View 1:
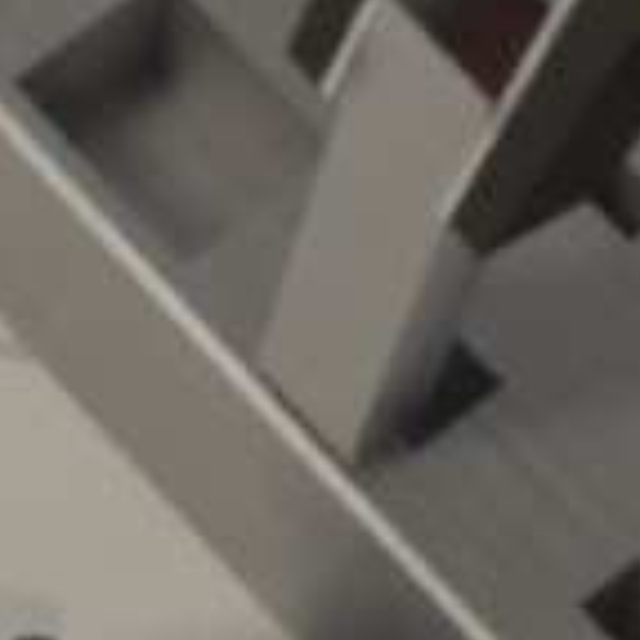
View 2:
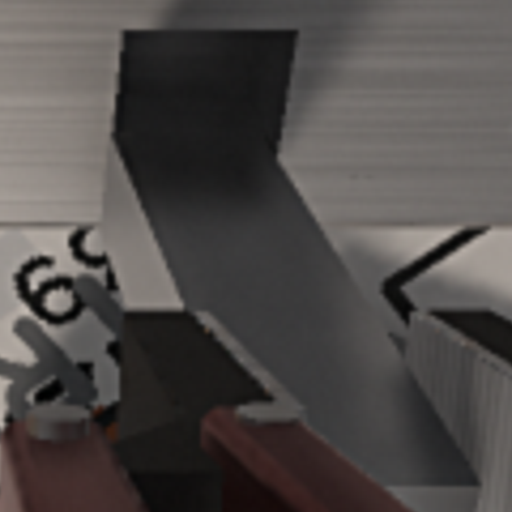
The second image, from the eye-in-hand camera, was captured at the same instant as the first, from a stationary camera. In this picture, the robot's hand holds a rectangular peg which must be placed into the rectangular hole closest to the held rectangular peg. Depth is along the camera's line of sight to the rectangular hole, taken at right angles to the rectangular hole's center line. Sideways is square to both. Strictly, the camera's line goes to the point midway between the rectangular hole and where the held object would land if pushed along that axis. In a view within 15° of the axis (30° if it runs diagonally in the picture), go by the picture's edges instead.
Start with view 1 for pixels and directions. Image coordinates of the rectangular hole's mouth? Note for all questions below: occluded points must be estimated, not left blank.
(406, 363)
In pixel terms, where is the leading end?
(340, 384)
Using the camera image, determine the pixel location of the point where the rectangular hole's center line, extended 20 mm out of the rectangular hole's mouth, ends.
(432, 287)
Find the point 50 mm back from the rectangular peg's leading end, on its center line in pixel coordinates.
(418, 180)
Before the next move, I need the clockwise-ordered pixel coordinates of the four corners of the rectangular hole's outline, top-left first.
(307, 342), (399, 273), (505, 385), (413, 454)
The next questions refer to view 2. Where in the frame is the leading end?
(178, 182)
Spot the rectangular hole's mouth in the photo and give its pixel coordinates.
(202, 94)
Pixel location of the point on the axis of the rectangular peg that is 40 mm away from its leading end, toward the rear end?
(246, 323)
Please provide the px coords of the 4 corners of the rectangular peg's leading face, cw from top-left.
(109, 131), (259, 130), (245, 232), (99, 233)
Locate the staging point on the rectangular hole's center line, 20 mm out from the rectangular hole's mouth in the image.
(232, 158)
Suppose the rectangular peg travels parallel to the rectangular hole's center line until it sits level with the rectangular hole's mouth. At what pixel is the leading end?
(174, 172)
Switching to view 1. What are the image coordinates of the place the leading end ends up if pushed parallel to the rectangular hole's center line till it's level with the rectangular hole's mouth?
(336, 395)
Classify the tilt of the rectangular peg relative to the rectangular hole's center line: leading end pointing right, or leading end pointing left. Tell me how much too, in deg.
Left, 2°
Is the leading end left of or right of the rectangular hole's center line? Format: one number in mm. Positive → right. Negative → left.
-8
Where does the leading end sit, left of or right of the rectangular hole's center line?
Left
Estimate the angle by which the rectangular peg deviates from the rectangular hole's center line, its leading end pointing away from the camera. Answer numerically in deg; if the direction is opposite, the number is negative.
-1
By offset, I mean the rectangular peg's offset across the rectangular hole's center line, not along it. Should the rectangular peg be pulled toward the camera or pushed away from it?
pushed
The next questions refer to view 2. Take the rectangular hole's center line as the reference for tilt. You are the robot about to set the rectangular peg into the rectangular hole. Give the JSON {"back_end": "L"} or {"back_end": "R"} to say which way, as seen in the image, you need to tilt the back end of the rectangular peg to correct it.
{"back_end": "L"}
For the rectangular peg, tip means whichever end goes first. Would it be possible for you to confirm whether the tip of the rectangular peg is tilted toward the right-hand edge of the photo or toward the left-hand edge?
It is tilted toward the left-hand edge.
